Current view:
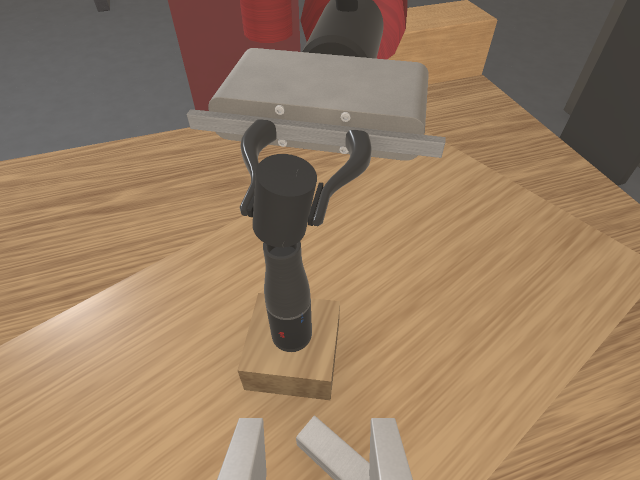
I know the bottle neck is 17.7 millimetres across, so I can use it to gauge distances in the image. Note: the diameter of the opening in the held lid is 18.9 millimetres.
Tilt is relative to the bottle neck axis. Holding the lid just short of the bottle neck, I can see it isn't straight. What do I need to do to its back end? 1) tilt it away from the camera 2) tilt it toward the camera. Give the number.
1
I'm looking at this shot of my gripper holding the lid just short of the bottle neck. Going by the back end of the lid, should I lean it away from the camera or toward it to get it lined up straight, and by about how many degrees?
Away from the camera, 5°
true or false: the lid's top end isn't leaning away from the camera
true
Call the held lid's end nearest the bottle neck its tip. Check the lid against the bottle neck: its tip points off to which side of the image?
Left
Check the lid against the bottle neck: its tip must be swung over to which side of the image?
Right
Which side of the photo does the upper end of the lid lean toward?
The right.
